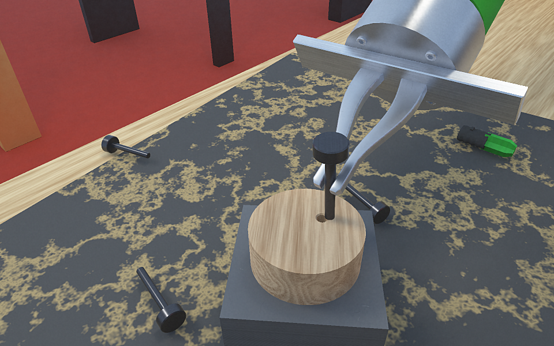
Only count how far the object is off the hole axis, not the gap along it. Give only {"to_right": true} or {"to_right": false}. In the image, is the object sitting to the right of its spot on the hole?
{"to_right": true}
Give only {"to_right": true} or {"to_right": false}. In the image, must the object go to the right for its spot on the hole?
{"to_right": false}
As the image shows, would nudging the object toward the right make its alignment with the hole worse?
Yes
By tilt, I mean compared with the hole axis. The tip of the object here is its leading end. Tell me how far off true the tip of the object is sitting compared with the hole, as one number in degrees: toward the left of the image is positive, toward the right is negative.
-3°
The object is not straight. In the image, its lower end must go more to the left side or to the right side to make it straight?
left
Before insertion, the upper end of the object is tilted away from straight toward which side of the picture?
Left
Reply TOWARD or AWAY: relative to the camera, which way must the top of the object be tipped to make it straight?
AWAY
